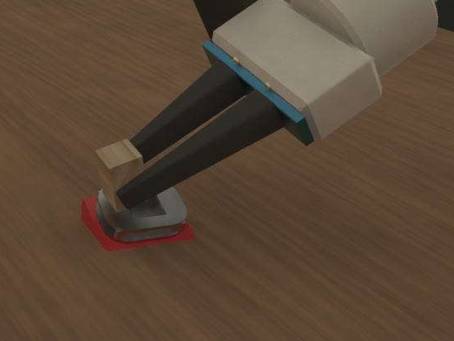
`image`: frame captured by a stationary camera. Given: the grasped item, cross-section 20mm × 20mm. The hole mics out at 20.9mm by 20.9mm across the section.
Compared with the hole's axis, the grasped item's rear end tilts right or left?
left
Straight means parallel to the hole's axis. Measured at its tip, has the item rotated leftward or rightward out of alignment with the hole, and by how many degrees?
Rightward, 17.5°
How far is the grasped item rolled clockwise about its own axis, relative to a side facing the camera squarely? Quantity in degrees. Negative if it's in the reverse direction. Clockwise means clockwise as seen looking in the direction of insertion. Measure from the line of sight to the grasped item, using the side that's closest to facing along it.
-18.7
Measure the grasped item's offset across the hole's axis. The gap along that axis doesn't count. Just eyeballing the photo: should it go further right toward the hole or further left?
It should go further right.
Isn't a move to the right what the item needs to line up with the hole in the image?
Yes
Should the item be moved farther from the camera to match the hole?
Yes
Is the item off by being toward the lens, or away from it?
Toward the lens, 5.5 mm.
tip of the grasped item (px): (125, 196)
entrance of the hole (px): (143, 204)
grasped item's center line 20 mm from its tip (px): (120, 168)
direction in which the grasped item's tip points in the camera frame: [0.12, 0.83, 0.54]
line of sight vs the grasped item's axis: 51.2°
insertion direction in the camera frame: [-0.18, 0.80, 0.57]
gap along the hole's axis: 7.2 mm
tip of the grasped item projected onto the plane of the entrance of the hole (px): (123, 205)
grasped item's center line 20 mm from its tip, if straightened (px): (131, 170)
